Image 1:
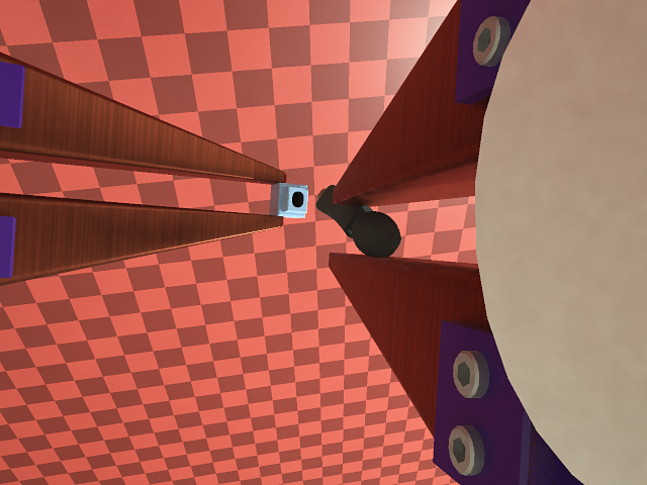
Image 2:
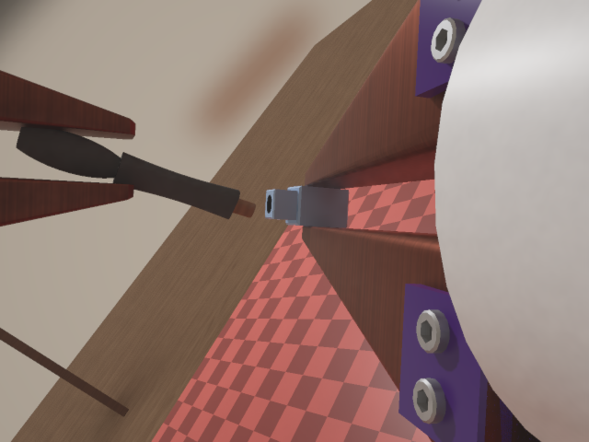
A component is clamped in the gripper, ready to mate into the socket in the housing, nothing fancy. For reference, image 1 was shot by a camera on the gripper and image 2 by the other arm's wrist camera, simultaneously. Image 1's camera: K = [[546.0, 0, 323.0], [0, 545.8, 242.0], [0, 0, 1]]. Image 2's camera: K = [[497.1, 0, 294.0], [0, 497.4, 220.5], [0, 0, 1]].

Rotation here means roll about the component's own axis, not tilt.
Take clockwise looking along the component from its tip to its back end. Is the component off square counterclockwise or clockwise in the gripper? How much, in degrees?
30 degrees counterclockwise

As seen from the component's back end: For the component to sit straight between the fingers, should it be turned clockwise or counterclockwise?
counterclockwise

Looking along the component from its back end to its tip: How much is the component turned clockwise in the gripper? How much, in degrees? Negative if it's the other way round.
30

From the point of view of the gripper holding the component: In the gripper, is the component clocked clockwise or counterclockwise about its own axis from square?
clockwise
